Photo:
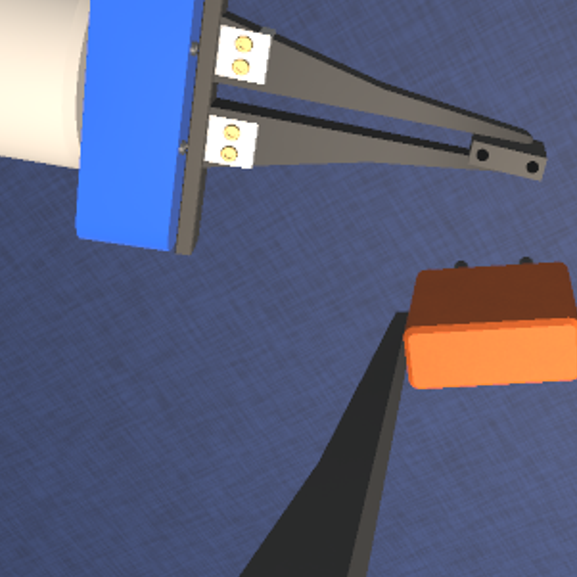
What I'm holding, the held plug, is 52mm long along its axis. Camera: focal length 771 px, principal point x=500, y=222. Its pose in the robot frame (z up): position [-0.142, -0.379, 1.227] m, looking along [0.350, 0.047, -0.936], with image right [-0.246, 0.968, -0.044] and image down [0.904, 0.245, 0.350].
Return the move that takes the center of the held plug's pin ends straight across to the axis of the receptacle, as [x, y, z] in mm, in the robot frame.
[-13.4, 2.1, -0.3]

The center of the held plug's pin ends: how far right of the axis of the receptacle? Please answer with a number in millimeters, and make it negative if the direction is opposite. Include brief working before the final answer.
Tip at x=493, y=264, receptacle at x=507, y=161
Gap along the axis ≈ 66.1 mm
Pushed straight in, it lands at x=493, y=193
Its miss has a component of 15.5 px left
Scale that way ≈ 2.7 px/mm
Offset = 15.5 / 2.7 = 5.7 mm
So: -5.7

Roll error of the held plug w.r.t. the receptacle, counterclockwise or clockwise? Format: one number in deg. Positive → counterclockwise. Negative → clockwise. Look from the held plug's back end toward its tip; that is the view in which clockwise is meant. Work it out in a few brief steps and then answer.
Across its tip, its midline runs from x=454, y=267 to x=533, y=262
Matched to the receptacle, that would run from x=455, y=255 to x=531, y=273
So it's rolled about 18° counterclockwise
So: 18

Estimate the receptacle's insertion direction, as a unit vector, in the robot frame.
[0.01, -0.05, -1.00]

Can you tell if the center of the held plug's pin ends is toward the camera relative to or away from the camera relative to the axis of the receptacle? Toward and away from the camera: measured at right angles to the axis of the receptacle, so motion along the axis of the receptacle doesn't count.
away

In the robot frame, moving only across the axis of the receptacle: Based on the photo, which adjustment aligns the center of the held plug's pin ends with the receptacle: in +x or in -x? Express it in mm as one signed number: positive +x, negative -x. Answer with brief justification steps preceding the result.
Move right ≈ 5.8 mm, along [-0.28, 0.96, -0.05]
Move away from the camera ≈ -12.3 mm, along [0.96, 0.28, 0.00]
x: 5.8 × -0.28 + -12.3 × 0.96 = -13.4 mm
So: -13.4

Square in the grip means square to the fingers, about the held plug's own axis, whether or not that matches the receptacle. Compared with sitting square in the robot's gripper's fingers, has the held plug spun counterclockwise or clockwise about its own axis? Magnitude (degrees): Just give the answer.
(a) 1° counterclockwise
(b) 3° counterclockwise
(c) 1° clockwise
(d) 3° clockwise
b

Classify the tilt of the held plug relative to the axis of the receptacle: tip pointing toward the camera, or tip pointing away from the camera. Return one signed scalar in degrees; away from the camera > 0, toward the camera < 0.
0

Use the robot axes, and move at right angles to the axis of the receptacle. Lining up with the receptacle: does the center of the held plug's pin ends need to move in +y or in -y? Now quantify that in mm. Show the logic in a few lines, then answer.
Move right ≈ 5.8 mm, along [-0.28, 0.96, -0.05]
Move away from the camera ≈ -12.3 mm, along [0.96, 0.28, 0.00]
y: 5.8 × 0.96 + -12.3 × 0.28 = 2.1 mm
So: +y, 2.1 mm

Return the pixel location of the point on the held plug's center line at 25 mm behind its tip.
x=493, y=303

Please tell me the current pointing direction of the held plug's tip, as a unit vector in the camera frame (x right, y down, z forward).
[-0.01, -0.36, 0.93]

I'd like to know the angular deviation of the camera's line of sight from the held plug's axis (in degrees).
24°
